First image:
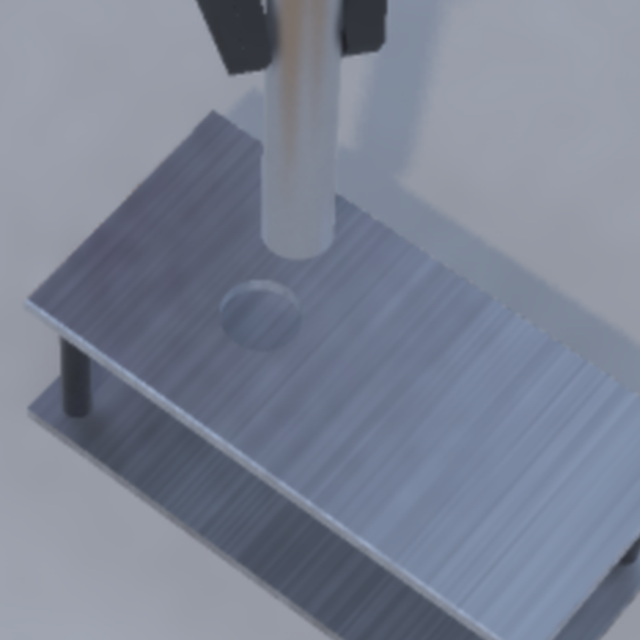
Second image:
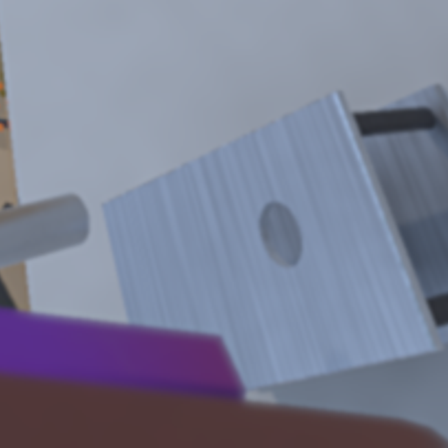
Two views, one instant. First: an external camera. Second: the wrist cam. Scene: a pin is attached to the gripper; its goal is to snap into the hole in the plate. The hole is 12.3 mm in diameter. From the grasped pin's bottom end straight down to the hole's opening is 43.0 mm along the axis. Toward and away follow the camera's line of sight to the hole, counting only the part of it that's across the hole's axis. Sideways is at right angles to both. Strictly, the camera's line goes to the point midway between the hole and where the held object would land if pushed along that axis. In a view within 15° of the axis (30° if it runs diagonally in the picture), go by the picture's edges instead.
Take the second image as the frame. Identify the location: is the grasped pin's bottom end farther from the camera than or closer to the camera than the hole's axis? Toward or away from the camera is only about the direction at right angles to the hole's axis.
Farther
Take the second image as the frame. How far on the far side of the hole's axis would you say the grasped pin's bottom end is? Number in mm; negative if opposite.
12.2
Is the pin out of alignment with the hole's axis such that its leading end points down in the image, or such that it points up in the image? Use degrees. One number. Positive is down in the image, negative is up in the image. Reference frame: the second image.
-5
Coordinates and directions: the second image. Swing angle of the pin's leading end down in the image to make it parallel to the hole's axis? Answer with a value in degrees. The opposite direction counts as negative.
5
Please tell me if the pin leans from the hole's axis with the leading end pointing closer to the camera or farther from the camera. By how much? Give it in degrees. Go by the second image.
8° farther
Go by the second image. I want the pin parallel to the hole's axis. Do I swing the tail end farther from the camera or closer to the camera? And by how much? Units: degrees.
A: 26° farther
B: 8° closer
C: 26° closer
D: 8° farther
D
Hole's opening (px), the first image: [261, 315]
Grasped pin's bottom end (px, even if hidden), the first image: [297, 239]
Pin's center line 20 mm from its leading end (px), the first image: [300, 133]
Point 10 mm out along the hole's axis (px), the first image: [264, 278]
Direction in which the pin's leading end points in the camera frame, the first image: [0.05, 0.61, 0.79]
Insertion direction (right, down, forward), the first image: [0.01, 0.48, 0.88]
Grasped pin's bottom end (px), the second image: [78, 217]
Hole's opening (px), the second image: [280, 234]
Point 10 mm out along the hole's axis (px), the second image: [246, 239]
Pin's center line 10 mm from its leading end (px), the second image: [42, 227]
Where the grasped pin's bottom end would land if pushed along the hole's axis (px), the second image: [232, 196]
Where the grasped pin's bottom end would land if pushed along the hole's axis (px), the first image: [279, 402]
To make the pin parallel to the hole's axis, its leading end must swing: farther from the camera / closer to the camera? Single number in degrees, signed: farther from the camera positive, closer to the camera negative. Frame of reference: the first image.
9
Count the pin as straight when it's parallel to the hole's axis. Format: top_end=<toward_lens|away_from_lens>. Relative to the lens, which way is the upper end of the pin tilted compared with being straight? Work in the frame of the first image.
top_end=away_from_lens
